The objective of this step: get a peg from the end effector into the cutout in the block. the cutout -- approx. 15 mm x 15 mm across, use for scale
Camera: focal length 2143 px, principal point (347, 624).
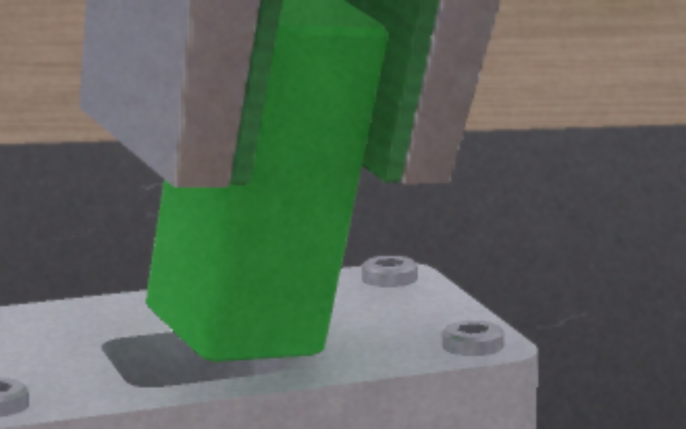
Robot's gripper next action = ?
Tilt the peg's back end 12° to the left and 6° further from the camera, pivoting on its tip. Twist it 13° clockwise, as seen from its back end. Shift the peg 3.9 mm to the left and 1.7 mm further from the camera. Then push it straight in.

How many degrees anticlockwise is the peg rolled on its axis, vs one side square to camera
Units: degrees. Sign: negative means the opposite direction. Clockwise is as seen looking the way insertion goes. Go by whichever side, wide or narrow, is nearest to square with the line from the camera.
32
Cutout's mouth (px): (192, 355)
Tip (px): (233, 330)
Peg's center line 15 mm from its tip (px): (261, 173)
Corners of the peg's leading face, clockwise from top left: (145, 305), (259, 300), (322, 355), (206, 362)
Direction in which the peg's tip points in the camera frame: [-0.19, 0.85, 0.50]
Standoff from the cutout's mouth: 2.8 mm
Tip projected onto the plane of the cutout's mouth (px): (235, 359)
